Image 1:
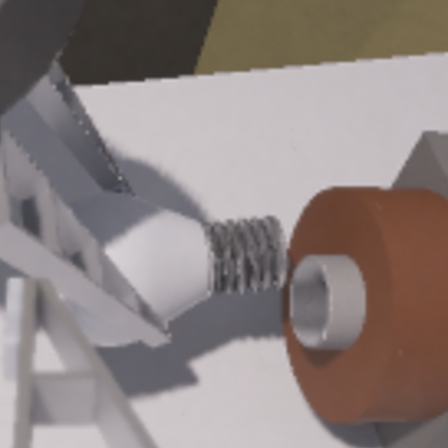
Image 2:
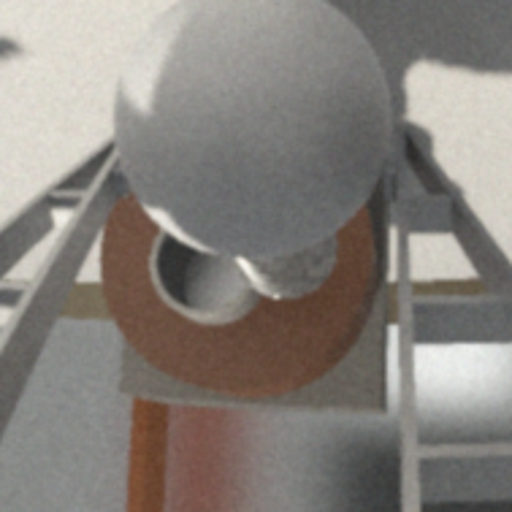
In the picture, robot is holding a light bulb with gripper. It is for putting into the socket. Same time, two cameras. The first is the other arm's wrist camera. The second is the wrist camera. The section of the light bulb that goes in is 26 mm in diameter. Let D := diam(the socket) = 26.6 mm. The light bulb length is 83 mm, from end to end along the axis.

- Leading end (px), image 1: [277, 252]
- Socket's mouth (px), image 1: [308, 302]
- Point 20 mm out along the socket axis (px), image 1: [250, 302]
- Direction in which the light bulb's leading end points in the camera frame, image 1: [0.99, -0.10, 0.05]
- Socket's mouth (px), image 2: [204, 259]
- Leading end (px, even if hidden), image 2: [286, 253]
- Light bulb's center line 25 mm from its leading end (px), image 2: [273, 204]
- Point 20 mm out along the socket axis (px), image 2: [182, 238]
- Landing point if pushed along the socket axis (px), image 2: [289, 257]
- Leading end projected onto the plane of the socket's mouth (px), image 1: [288, 252]
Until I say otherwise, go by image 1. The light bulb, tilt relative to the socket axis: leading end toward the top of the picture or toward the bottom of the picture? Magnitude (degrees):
6 deg up
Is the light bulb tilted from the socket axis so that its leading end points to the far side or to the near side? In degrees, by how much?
10 deg to the near side
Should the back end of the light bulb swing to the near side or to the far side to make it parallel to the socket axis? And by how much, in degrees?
10 deg to the near side
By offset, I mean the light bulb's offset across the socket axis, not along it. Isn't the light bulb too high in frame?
Yes
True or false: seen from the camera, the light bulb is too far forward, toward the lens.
False
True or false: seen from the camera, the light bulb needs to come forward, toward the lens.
True
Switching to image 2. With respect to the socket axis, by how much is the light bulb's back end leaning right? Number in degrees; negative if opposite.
+2
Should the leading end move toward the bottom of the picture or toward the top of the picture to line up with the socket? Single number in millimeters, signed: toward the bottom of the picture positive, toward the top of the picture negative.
+1.0
